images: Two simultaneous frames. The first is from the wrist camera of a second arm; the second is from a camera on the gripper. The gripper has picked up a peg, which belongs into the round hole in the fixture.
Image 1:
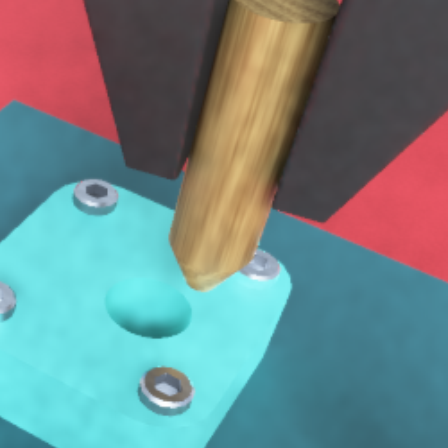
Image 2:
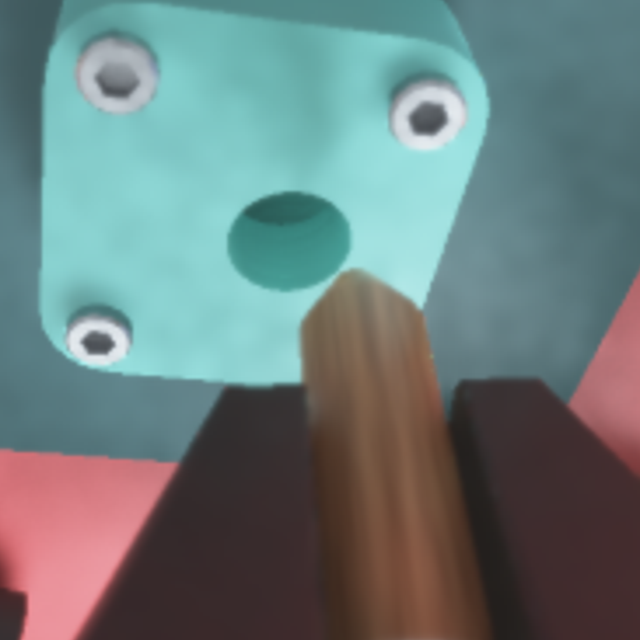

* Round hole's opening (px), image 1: (148, 307)
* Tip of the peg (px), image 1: (200, 281)
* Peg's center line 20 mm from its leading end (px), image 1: (242, 139)
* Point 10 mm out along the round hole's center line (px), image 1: (166, 245)
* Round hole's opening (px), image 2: (289, 243)
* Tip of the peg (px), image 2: (355, 284)
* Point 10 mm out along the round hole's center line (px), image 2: (297, 318)
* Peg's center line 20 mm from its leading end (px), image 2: (381, 473)
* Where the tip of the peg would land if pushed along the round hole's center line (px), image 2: (346, 239)
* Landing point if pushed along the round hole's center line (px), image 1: (187, 319)
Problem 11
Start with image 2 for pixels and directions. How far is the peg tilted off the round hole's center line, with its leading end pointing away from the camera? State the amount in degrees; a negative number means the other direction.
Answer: 0
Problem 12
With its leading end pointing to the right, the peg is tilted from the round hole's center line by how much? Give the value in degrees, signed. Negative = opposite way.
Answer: 1
